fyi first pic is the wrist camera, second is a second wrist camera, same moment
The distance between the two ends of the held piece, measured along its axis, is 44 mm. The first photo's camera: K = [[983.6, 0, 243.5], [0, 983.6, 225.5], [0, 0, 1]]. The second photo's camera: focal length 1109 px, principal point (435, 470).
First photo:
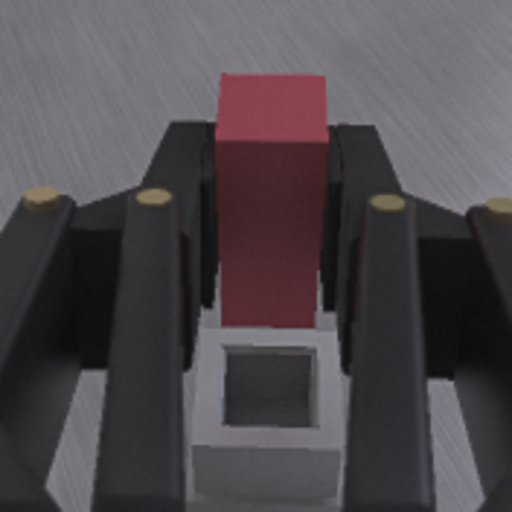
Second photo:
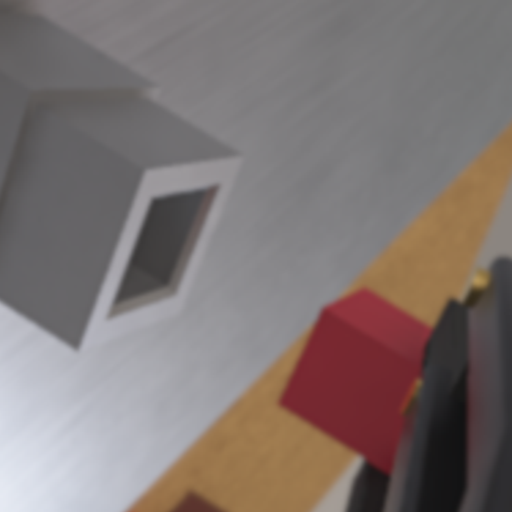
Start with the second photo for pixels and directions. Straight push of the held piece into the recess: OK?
Yes. It's lined up and straight, so guide it straight in.
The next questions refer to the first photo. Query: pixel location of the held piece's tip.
(268, 293)
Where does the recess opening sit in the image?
(268, 385)
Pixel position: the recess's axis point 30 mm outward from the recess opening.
(270, 289)
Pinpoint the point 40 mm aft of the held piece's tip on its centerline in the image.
(272, 126)
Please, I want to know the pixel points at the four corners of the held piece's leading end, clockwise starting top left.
(225, 259), (313, 261), (315, 329), (221, 327)
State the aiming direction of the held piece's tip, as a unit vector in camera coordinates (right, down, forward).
[0.01, 0.71, 0.70]
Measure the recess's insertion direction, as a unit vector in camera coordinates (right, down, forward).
[0.00, 0.71, 0.70]
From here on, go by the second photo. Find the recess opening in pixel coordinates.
(164, 249)
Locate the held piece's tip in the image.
(321, 343)
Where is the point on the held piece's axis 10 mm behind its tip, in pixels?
(376, 377)
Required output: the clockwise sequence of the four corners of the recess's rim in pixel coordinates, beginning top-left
(153, 203), (214, 190), (174, 290), (112, 312)
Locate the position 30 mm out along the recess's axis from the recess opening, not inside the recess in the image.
(327, 350)
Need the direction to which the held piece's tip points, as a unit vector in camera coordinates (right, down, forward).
[-0.85, -0.52, 0.09]
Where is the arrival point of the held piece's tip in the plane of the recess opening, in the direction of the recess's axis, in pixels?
(166, 248)
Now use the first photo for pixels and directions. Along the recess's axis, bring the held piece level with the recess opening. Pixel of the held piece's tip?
(266, 384)
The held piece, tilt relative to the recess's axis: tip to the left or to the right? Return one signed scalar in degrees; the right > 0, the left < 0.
0
